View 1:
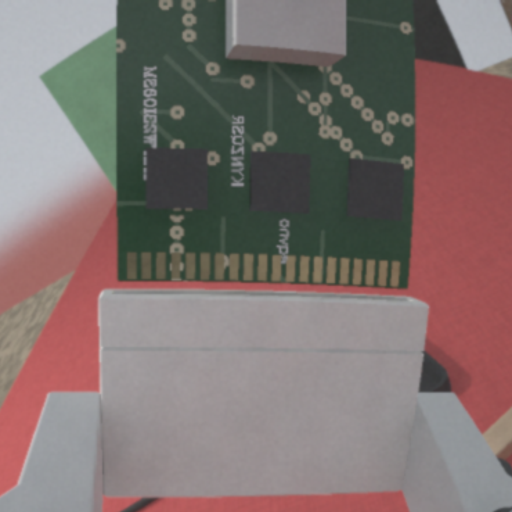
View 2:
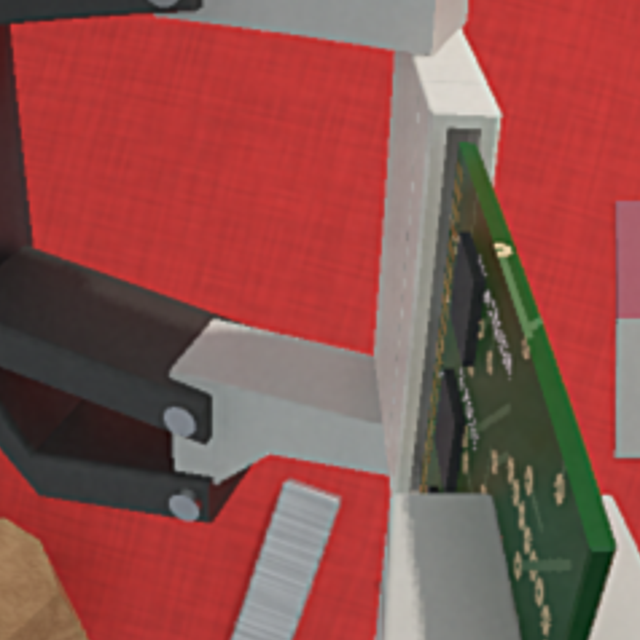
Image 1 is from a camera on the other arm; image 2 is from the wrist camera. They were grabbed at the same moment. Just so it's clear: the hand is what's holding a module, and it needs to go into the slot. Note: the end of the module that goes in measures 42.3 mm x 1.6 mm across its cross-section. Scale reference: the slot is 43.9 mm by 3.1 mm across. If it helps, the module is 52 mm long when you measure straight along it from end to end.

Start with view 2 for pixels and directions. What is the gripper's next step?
It's lined up and straight, so slide it straight in.
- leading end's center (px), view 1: x=269, y=282
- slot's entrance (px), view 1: x=269, y=293
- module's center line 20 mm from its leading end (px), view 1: x=272, y=139
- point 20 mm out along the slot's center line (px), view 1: x=273, y=151
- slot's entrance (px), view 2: x=442, y=330
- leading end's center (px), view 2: x=445, y=337
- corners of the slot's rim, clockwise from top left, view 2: x=447, y=127, x=481, y=129, x=436, y=495, x=408, y=494
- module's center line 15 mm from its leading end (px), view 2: x=466, y=430
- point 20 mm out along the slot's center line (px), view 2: x=470, y=456
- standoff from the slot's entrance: 1.6 mm
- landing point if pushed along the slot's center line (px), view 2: x=443, y=329
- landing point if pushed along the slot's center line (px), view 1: x=268, y=293
